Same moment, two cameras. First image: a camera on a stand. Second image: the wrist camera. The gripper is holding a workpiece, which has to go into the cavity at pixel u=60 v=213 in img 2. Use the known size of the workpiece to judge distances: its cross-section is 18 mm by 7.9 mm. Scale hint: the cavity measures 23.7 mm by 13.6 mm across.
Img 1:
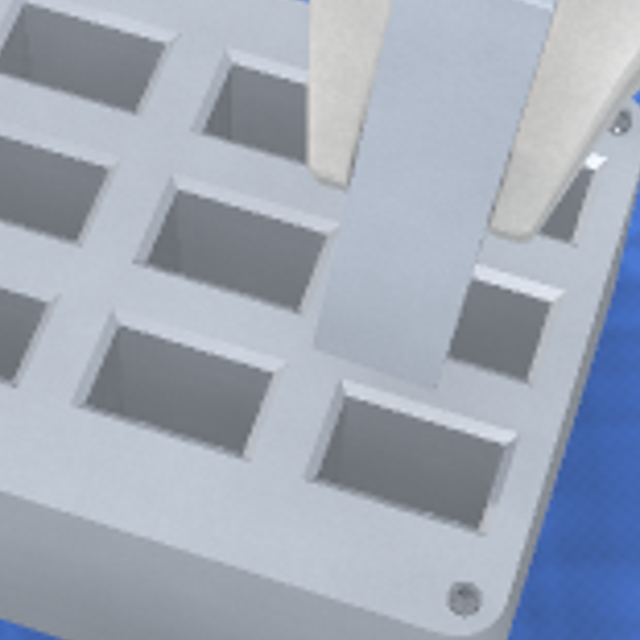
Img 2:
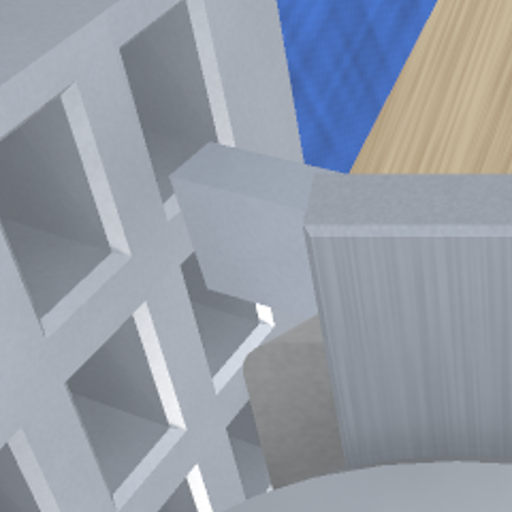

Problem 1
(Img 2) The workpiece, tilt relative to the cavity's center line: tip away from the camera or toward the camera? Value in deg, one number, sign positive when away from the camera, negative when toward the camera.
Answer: +5
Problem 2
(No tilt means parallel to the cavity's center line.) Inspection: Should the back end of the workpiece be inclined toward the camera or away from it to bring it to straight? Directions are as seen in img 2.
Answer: The back end should be inclined 5° away from the camera.
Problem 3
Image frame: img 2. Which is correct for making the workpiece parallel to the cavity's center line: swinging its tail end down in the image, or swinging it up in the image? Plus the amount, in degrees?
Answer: 1 deg down
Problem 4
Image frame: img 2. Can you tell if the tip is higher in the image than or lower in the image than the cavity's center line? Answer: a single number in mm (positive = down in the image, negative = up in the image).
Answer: -4.8
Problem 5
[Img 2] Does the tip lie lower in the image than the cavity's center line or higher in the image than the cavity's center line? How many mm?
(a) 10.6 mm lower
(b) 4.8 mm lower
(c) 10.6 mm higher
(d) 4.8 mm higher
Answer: d
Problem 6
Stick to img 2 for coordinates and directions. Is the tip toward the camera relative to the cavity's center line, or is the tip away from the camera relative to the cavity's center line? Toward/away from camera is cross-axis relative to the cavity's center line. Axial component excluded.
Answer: away
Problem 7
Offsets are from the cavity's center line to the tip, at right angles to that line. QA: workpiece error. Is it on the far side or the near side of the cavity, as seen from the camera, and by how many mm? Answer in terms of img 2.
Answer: Far side, 15.7 mm
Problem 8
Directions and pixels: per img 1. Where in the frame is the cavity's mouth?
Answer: [462, 311]
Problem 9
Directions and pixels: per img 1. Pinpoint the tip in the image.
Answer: [381, 347]
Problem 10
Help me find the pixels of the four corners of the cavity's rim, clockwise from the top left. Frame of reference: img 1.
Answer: [398, 250], [553, 296], [527, 375], [370, 326]
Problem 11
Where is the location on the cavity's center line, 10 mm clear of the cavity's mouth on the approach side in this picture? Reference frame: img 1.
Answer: [467, 276]
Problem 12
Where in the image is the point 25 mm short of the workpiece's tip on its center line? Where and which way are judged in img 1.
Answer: [407, 251]
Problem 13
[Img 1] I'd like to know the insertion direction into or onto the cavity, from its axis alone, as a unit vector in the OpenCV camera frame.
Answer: [-0.04, 0.61, 0.79]
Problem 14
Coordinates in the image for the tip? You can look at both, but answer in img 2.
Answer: [206, 216]
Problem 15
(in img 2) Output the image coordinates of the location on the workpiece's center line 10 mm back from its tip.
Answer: [270, 233]
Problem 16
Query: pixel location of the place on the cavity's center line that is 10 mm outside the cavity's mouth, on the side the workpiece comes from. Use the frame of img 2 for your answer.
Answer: [130, 234]
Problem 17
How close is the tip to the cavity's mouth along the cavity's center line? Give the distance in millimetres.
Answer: 8.7 mm
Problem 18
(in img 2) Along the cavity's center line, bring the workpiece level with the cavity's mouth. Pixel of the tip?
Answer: [150, 200]
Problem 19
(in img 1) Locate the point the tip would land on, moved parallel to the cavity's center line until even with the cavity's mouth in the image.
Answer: [378, 377]
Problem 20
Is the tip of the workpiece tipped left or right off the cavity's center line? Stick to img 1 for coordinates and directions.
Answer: left
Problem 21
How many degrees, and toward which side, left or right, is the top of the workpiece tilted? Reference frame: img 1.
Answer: 5 degrees, right
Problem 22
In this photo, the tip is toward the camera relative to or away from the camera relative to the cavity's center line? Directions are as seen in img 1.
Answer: toward
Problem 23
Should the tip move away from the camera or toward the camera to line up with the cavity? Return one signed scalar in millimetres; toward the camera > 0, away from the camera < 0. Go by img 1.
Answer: -12.5
